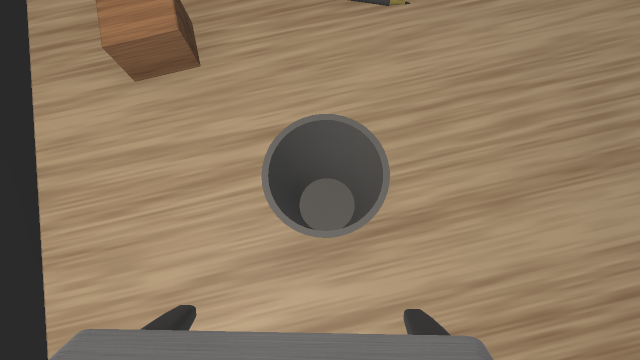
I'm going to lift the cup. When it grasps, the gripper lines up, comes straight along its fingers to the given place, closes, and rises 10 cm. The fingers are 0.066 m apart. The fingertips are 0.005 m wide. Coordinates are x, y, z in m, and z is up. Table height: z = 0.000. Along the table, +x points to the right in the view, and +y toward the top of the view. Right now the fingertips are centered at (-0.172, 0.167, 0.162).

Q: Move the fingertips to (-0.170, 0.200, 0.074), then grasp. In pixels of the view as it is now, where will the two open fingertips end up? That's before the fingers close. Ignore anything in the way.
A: (254, 239) and (376, 240)

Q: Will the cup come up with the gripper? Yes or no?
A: No
